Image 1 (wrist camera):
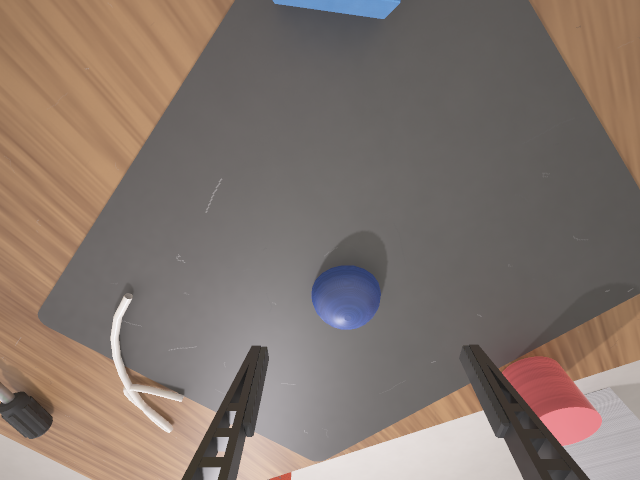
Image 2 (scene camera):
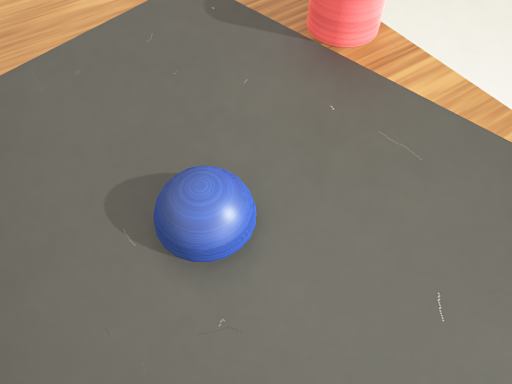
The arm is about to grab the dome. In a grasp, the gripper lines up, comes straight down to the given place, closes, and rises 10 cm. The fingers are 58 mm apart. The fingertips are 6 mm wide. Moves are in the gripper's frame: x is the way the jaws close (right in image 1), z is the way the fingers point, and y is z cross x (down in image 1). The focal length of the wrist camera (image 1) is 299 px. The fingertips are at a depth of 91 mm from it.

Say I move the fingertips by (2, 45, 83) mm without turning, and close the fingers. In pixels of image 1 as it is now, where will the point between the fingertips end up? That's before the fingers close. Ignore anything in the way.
(348, 293)

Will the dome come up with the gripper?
No

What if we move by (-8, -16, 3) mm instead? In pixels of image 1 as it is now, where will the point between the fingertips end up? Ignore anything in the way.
(336, 306)

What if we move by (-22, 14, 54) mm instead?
(304, 283)
